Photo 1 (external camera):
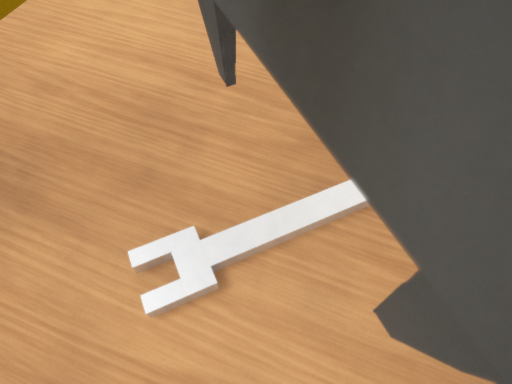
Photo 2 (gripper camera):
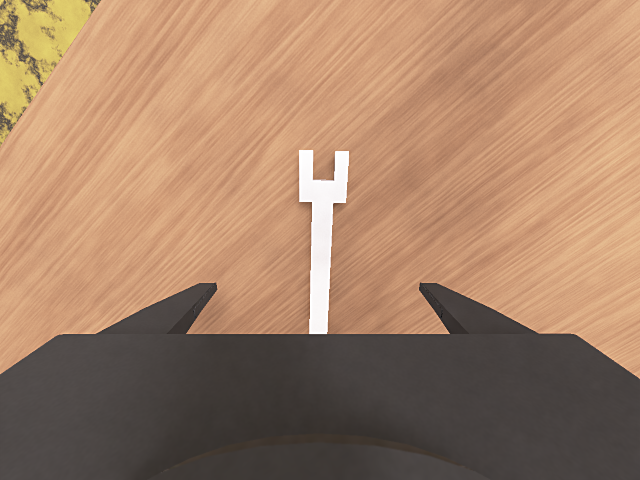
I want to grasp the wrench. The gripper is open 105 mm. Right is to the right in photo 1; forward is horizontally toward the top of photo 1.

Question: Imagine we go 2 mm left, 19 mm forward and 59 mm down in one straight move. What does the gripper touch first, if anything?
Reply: The table
